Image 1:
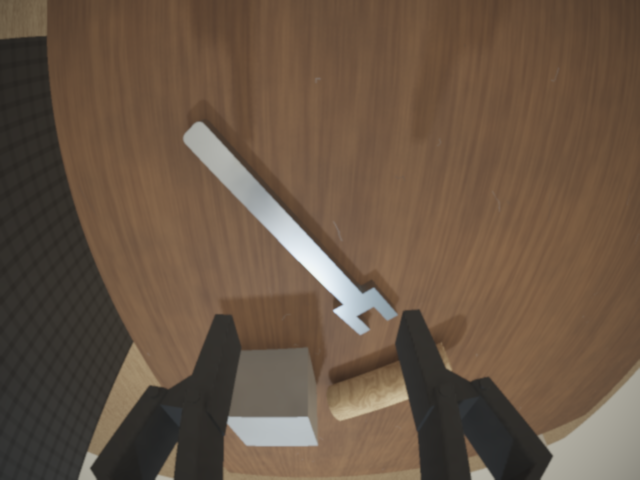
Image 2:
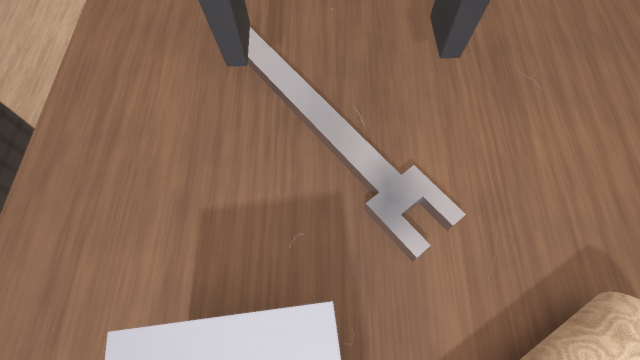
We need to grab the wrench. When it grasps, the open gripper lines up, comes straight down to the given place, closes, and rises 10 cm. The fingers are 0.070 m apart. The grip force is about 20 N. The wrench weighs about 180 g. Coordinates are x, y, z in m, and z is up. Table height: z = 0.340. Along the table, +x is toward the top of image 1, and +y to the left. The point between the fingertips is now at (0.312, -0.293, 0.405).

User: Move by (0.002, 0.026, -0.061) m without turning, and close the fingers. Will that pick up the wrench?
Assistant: No

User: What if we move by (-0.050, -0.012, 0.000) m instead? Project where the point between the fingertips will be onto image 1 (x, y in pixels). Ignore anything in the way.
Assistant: (340, 389)

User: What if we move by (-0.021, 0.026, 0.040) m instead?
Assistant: (255, 436)

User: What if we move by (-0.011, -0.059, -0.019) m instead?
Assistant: (430, 312)

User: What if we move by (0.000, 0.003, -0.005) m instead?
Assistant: (310, 323)

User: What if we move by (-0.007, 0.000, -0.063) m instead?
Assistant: (316, 258)

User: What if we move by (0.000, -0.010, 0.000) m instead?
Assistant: (341, 331)

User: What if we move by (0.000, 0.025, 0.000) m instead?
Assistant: (259, 332)
